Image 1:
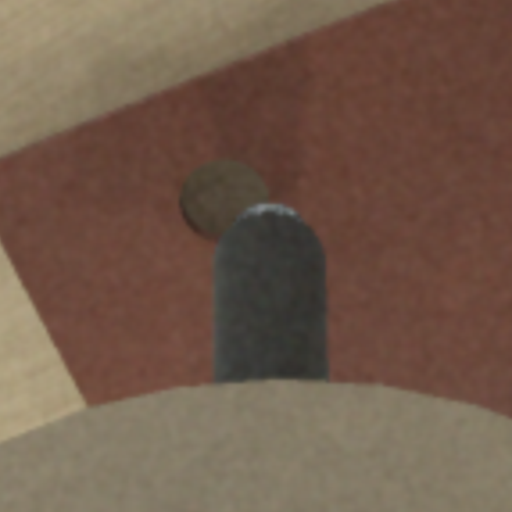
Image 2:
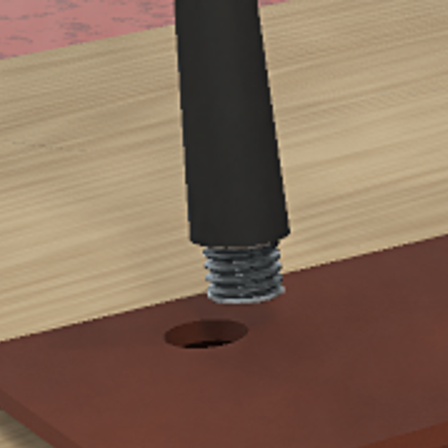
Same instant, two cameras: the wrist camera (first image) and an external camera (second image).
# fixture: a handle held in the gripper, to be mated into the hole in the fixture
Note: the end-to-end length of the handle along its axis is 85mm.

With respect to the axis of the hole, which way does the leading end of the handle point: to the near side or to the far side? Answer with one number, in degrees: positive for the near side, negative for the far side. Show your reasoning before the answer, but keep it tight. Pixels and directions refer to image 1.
If it were straight, the handle would be seen about 23° from end-on
It's seen about 20° from end-on
Its back end leans 23 - 20 = 3° to the near side, so its leading end points to the far side
Answer: -3
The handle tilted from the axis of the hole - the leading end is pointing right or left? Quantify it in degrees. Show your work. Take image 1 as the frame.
Leading end at (268,241)
50 mm back along its center line: (270,359)
If it were straight, that would be at (267,373)
The difference has a component of 2.0 px right
At about 6.92 px/mm, that's 2.0 / 6.92 = 0.3 mm
Its back end leans asin(0.3 / 50) = 0° that way
Answer: 0 deg
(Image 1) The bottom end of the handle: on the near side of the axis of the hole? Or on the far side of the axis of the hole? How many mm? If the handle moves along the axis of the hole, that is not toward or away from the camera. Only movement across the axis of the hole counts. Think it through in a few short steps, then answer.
Image 1: leading end at (268,241), hole at (224,202)
Image 2: leading end at (246,295), hole at (206,333)
Let g be the gap along the axis, d the offset away from image 1's camera, and s the offset to the right in image 1
s ≈ 9.0 mm
In image 1 it looks 6.3 mm out along the axis: 0.35 g + 0.93 d - 0.06 s = 6.3
In image 2 it looks 7.0 mm out along the axis: 0.94 g - 0.33 d - 0.01 s = 7.0
Solving: g = 8.9 mm, d = 4.0 mm
Answer: far side, 4.0 mm
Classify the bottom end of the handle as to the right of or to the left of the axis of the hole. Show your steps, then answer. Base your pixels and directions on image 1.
Leading end at (268,241), hole at (224,202)
Gap along the axis ≈ 8.8 mm
Pushed straight in, it lands at (269,224)
Its miss has a component of 46.3 px right
Scale that way ≈ 5.13 px/mm
Offset = 46.3 / 5.13 = 9.0 mm
Answer: right
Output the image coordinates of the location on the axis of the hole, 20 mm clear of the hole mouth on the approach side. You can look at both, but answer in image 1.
(219,241)
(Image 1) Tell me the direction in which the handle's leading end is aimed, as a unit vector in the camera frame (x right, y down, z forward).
[0.05, -0.31, 0.95]
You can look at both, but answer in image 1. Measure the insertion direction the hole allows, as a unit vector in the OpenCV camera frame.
[0.05, -0.36, 0.93]
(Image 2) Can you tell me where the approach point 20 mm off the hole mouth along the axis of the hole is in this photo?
(194,240)
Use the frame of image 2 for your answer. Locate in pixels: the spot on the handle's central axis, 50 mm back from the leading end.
(220,46)
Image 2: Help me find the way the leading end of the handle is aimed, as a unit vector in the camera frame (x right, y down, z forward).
[0.04, 0.91, 0.41]
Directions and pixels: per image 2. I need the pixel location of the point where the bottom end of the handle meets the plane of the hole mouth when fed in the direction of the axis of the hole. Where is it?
(250,335)
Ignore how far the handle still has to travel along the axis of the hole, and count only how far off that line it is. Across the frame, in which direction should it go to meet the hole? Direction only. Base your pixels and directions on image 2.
left
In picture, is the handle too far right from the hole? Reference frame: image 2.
Yes
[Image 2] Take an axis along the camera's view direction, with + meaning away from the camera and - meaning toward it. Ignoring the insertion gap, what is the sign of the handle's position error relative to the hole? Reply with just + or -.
-
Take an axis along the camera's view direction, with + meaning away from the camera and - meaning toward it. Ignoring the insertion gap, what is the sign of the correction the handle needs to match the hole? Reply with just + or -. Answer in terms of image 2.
+
